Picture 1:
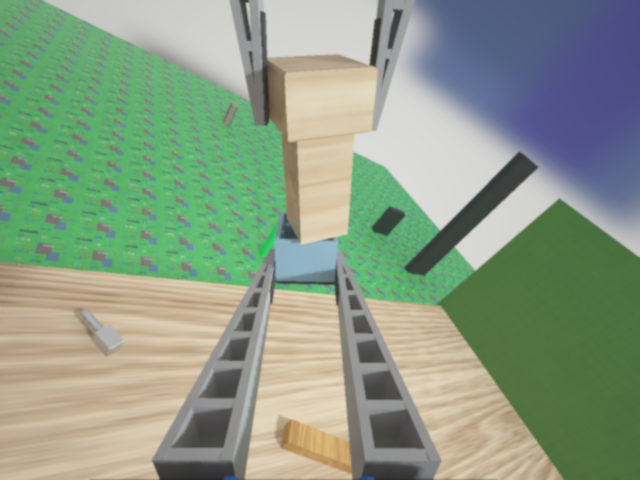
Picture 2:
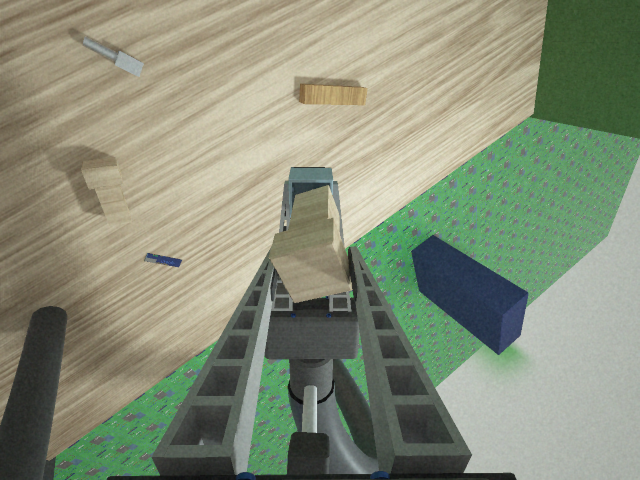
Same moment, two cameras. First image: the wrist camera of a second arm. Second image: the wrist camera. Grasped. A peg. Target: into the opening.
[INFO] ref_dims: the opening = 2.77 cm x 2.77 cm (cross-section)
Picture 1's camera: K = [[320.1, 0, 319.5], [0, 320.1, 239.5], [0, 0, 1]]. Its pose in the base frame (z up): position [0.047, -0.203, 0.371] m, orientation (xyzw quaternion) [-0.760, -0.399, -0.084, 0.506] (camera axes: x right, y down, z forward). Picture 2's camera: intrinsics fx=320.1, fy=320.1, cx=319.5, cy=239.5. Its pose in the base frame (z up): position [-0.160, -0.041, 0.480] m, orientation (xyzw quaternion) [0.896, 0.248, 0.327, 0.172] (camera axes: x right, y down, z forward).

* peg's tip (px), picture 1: [316, 225]
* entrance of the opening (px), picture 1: [306, 225]
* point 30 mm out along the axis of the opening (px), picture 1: [308, 174]
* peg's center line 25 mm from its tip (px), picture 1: [316, 185]
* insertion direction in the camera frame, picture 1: [-0.05, 0.84, 0.54]
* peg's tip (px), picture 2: [317, 204]
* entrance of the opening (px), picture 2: [310, 200]
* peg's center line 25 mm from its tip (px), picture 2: [316, 222]
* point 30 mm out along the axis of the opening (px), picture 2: [310, 218]
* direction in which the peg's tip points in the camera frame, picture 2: [0.03, -0.58, 0.82]
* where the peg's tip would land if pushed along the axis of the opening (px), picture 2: [317, 203]
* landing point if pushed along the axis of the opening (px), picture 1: [316, 228]
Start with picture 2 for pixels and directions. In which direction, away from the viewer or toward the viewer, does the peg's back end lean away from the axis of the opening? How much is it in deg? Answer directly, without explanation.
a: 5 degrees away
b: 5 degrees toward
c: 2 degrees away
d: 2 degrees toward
a
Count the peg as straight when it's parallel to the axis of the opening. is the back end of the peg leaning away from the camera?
yes
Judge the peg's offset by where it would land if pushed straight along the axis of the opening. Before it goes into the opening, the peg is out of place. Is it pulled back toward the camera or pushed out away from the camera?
Pushed out
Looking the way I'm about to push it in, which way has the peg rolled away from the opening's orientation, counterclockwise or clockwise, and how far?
Counterclockwise, 20°.
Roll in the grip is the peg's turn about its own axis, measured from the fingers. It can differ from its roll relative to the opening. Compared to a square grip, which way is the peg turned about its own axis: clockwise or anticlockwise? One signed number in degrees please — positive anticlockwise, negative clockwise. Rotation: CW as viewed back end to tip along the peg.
20
